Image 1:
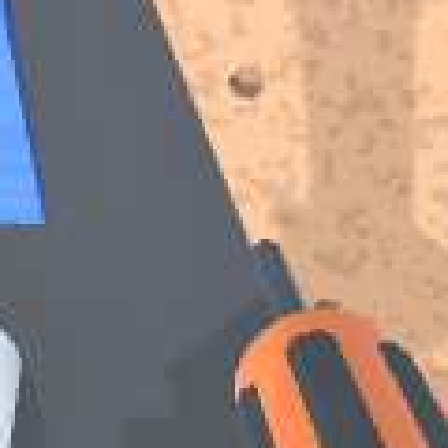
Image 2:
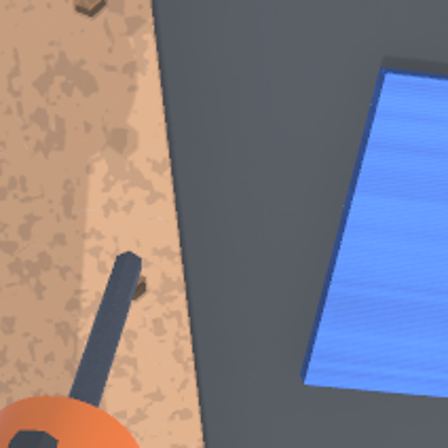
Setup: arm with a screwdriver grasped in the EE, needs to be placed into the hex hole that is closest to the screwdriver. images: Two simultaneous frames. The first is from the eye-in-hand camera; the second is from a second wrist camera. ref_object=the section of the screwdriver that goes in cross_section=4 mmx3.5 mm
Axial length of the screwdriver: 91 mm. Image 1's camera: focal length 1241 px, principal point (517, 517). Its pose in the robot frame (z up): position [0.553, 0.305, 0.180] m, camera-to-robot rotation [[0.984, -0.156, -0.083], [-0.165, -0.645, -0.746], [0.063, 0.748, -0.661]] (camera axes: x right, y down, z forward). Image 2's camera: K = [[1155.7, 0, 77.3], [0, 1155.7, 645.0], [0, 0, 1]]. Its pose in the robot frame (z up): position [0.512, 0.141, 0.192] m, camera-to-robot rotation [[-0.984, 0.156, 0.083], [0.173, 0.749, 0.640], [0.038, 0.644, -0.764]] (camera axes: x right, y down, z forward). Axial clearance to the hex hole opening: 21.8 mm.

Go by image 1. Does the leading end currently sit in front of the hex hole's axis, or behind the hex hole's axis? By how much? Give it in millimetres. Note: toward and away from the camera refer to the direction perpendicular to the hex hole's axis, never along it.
11.8 mm behind
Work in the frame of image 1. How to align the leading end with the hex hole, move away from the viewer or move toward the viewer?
toward
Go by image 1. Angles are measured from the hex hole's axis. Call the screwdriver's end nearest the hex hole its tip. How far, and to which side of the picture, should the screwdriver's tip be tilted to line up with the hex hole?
11° to the right
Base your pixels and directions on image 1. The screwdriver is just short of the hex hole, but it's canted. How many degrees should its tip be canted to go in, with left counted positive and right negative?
-11°
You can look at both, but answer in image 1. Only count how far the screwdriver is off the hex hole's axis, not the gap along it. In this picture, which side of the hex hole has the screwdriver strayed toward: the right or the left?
It has strayed toward the right.
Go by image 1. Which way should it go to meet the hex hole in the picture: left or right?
Left
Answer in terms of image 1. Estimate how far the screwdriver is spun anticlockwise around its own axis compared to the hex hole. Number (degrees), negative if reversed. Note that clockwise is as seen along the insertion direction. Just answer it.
-9
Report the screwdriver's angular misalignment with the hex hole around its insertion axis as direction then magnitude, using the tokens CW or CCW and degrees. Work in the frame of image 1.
CW 9
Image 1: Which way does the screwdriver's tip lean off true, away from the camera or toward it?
Away
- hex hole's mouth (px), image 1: (246, 85)
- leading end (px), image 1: (265, 250)
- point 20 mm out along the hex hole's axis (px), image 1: (234, 163)
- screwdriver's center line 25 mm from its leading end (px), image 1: (297, 328)
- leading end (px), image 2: (129, 262)
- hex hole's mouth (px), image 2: (132, 287)
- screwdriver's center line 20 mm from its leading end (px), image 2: (99, 352)
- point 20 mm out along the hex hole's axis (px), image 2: (142, 342)
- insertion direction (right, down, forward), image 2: [-0.04, -0.64, 0.76]
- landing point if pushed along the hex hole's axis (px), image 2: (119, 206)
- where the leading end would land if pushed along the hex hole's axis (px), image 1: (276, 163)
